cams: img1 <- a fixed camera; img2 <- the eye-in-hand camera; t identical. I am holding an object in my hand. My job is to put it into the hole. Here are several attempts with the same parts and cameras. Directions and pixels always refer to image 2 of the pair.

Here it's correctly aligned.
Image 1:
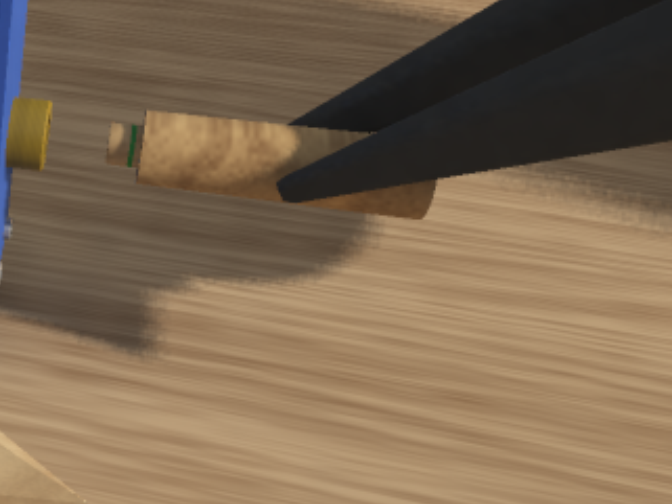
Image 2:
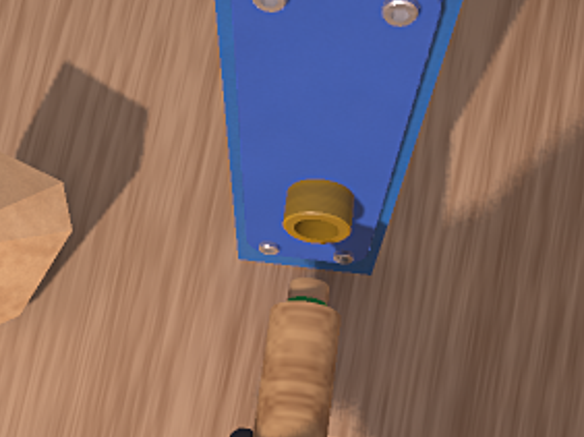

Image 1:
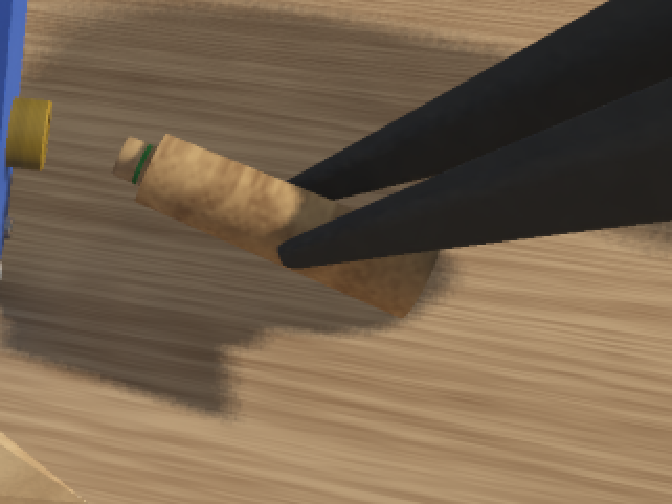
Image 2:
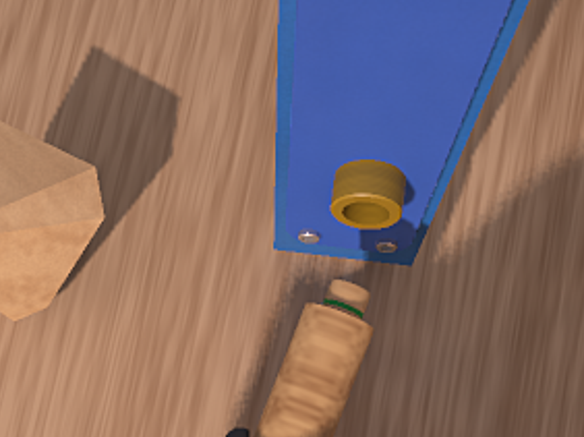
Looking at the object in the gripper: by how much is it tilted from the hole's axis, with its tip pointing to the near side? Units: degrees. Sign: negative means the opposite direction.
10
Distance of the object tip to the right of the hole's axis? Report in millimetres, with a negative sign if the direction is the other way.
-1.1

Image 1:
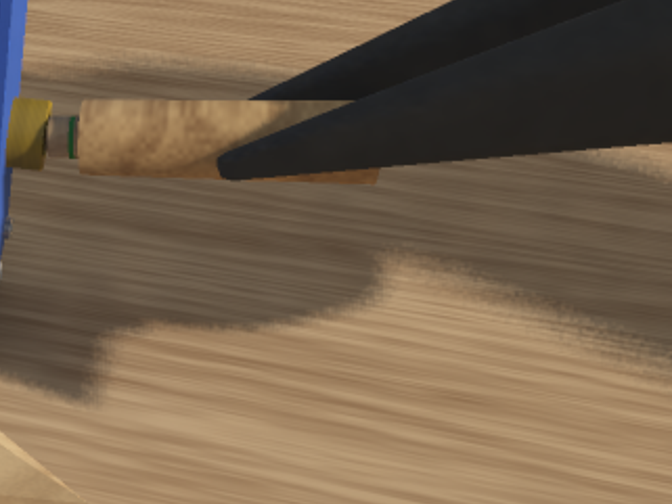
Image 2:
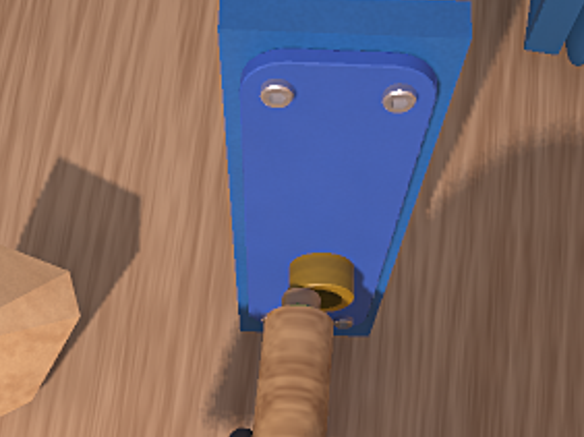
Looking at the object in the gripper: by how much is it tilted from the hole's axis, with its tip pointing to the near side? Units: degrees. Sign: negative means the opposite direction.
-8
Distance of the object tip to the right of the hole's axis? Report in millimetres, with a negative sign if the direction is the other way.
-4.0
